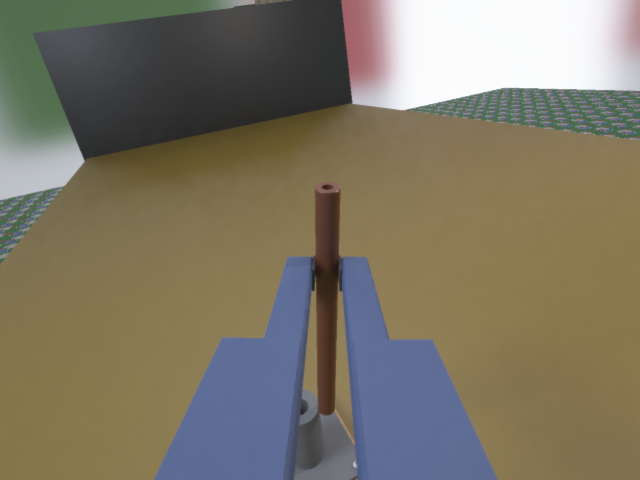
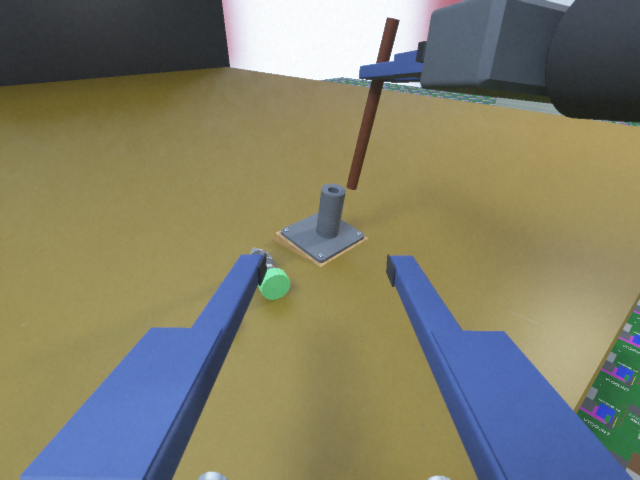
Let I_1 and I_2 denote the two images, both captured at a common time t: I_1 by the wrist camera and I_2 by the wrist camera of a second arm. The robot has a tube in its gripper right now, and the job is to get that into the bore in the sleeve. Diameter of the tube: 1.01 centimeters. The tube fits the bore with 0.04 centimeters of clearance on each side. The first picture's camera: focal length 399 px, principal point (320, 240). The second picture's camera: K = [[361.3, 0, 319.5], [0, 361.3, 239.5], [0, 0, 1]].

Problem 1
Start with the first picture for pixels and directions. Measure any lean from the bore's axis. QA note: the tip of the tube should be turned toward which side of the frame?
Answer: Right
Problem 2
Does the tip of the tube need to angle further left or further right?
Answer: Further right
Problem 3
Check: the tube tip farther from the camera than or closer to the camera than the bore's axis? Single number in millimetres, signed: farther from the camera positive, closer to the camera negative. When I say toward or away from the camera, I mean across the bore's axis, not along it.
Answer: -6.3
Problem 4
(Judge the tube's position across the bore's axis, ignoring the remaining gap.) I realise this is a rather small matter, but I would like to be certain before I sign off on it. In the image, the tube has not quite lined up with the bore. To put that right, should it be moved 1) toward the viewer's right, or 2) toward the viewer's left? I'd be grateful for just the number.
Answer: 2
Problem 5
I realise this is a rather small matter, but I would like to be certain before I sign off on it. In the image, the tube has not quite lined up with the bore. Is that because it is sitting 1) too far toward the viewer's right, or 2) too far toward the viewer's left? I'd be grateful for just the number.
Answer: 1
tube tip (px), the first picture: (326, 407)
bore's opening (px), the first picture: (299, 406)
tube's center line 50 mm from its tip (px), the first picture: (326, 347)
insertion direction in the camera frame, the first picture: [0.08, 0.83, 0.56]
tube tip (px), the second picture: (351, 187)
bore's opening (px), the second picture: (333, 189)
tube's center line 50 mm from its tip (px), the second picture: (364, 136)
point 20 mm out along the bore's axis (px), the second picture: (336, 170)
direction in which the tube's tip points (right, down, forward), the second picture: [-0.17, 0.80, 0.57]
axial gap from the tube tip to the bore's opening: 3.4 mm
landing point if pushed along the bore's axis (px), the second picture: (350, 190)
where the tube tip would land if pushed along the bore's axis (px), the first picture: (326, 411)
